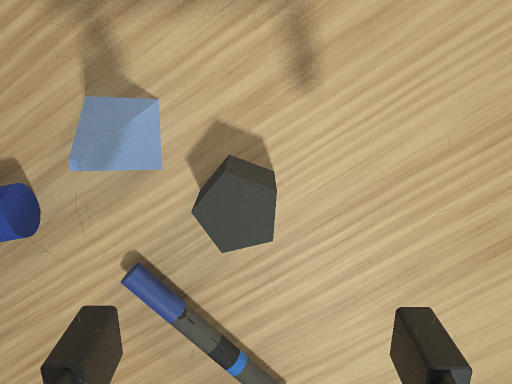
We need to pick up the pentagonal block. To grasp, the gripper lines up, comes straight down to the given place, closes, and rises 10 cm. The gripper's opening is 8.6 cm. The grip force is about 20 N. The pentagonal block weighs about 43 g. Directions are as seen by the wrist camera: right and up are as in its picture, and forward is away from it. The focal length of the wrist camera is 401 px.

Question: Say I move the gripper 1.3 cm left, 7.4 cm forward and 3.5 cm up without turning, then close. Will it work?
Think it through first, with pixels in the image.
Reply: Open fingertips: [144, 210] and [315, 210]
Their height above the table: 3.9 cm
Way in: clear.
Between the pads: nothing. They close 0.4 cm short of it.
Answer: No
